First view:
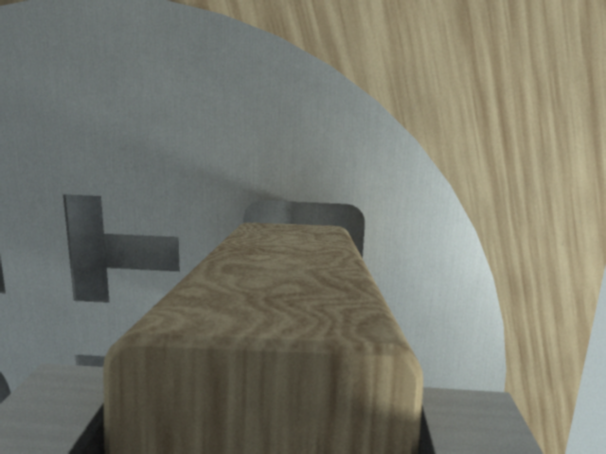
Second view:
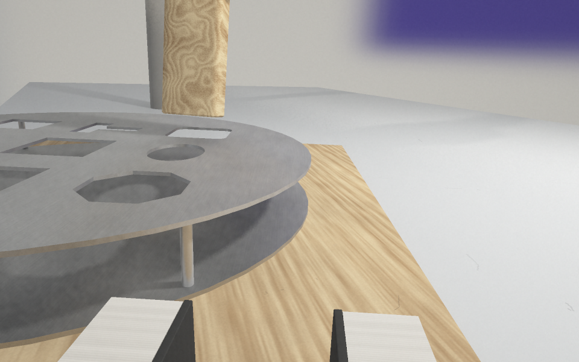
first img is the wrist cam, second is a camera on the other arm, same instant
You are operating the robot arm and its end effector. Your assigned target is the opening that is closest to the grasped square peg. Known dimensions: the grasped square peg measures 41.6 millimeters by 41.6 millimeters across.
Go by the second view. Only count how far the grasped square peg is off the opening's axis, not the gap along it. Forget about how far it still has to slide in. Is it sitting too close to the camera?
Yes
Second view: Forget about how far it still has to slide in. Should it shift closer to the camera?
No
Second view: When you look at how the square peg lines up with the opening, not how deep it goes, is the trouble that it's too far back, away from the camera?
No
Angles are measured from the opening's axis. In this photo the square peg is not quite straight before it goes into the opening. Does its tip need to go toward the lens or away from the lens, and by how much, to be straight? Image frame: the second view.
Away from the lens, 7°
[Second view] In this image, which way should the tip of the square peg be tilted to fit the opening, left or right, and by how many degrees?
Right, 3 degrees
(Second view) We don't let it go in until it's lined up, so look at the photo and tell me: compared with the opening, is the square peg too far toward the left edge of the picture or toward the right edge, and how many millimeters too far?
Toward the left edge, 4.2 mm
